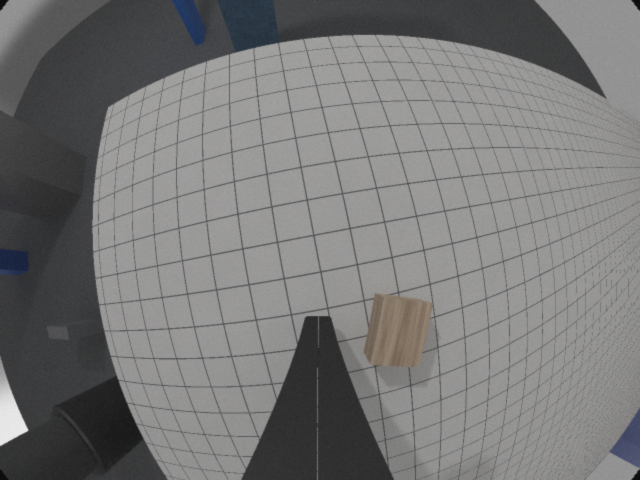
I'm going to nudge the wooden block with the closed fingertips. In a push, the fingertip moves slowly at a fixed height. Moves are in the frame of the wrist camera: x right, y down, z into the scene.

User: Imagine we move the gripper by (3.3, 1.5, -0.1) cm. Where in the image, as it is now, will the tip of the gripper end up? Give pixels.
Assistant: (379, 344)

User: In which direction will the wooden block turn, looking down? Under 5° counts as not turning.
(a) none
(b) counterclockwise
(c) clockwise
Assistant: b

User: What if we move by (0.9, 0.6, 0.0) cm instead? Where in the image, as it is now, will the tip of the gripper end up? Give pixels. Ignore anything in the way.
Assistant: (335, 329)

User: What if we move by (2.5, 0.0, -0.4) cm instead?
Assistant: (366, 320)

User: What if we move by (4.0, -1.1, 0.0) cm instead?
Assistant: (394, 296)
